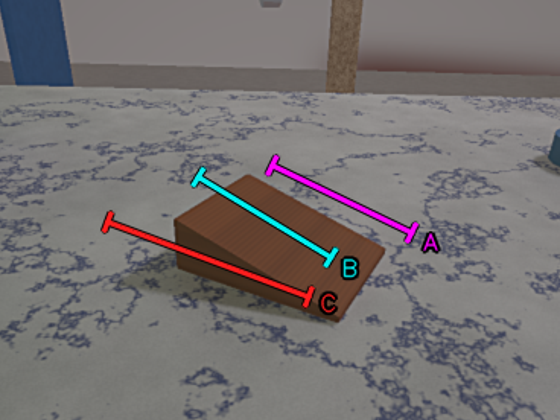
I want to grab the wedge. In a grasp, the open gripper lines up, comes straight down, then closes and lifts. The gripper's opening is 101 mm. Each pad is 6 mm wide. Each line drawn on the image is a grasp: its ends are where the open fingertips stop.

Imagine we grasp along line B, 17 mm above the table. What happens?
It slips out of the fingers as they lift.
